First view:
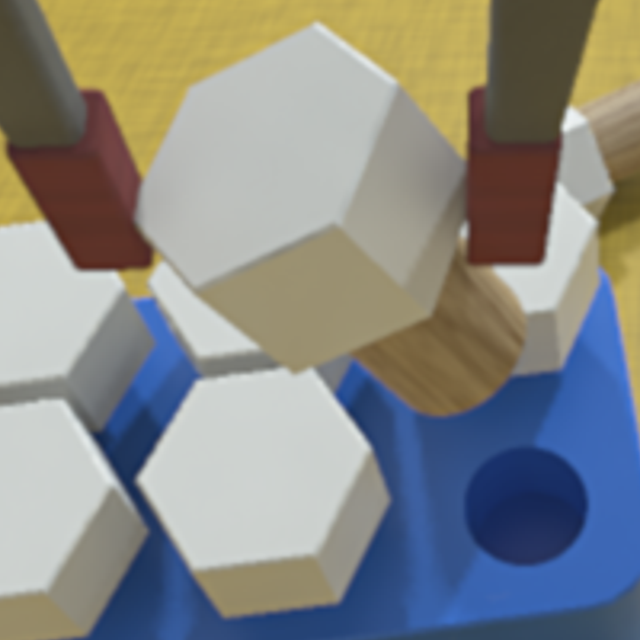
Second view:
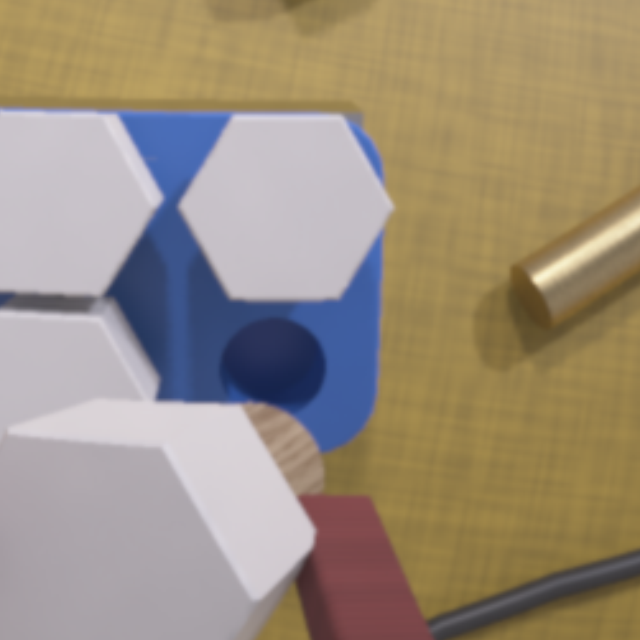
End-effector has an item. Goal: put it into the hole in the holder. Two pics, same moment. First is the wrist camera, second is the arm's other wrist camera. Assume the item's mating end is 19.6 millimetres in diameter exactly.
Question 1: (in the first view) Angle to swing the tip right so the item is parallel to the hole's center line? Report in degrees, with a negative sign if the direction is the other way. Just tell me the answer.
-21.3
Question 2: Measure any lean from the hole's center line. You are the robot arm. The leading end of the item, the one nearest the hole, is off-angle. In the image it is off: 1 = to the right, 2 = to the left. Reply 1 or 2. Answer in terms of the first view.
1
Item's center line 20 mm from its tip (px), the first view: (384, 273)
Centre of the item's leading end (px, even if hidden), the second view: (257, 469)
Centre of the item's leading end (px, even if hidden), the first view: (463, 350)
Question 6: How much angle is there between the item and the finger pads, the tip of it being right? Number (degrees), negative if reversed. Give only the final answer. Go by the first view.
28.0
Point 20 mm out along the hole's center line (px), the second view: (278, 397)
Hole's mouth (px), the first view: (525, 504)
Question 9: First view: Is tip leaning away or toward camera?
toward
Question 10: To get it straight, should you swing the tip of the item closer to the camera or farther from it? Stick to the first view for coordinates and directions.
farther
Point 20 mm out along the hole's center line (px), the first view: (516, 451)
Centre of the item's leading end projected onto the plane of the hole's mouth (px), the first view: (498, 513)
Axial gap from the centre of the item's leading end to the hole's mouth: 54.0 mm
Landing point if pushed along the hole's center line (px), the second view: (248, 372)
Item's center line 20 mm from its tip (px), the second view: (198, 509)
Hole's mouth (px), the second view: (273, 368)
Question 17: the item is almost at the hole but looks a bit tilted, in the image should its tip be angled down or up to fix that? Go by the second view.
its tip should be angled up.
